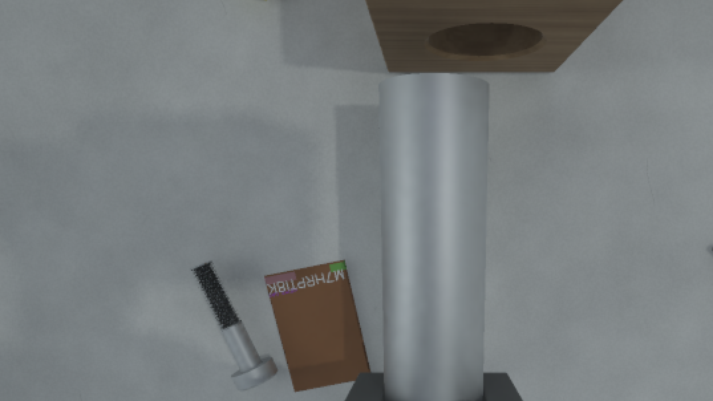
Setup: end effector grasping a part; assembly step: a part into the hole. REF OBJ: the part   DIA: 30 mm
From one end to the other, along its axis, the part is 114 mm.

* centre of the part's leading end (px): [433, 86]
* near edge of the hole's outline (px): [487, 24]
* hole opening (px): [484, 44]
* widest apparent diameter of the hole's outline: 114 px
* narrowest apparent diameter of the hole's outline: 35 px
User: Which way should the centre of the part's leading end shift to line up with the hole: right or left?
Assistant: right
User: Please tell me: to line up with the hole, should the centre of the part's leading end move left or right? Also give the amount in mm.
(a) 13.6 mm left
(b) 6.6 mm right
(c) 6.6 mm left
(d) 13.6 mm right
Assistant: d
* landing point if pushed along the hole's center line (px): [434, 43]
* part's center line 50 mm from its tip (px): [433, 269]
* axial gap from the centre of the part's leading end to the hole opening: 11.0 mm
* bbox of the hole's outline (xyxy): [428, 24, 542, 59]
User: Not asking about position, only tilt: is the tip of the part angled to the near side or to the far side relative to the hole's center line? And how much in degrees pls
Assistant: 0°
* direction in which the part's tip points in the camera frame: [0.00, -0.98, -0.19]
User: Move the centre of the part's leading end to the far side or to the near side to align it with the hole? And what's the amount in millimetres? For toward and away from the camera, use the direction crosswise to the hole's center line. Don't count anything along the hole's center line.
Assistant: far side, 1.7 mm
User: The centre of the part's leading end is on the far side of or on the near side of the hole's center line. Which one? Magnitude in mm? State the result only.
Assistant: near side, 1.7 mm
